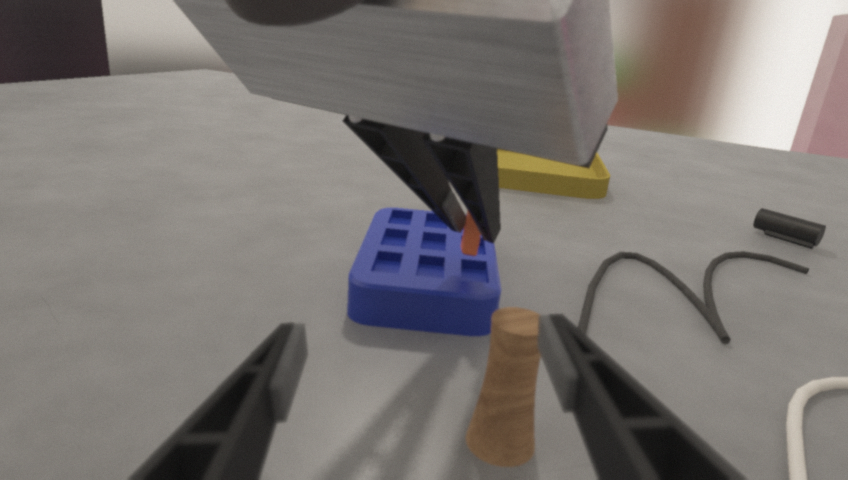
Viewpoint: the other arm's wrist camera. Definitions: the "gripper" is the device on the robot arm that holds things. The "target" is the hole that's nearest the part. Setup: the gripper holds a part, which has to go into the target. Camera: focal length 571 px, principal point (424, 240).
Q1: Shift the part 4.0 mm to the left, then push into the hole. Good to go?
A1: Not yet. That move goes the wrong way. Tilt the part's top 4 degrees to the left and 13 degrees toward the viewer, pivoting on its bottom. Shift the part 4.0 mm to the right. Then push it straight in.

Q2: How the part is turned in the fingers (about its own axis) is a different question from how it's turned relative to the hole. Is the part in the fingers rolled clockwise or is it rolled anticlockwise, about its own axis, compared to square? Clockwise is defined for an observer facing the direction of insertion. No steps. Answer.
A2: anticlockwise

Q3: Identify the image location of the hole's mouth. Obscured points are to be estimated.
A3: (474, 270)

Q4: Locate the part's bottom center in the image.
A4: (468, 252)

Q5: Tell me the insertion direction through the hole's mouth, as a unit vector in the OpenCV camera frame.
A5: [-0.08, 0.93, 0.36]

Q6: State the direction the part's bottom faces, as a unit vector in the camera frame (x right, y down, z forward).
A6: [-0.17, 0.97, 0.15]

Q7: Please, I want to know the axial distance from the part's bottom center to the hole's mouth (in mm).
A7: 8.8 mm

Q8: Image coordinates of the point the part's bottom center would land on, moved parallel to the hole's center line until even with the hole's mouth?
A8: (465, 269)

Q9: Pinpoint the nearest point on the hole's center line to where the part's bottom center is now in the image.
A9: (476, 253)

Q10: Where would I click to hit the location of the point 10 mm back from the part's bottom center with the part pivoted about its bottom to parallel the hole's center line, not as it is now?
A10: (470, 232)
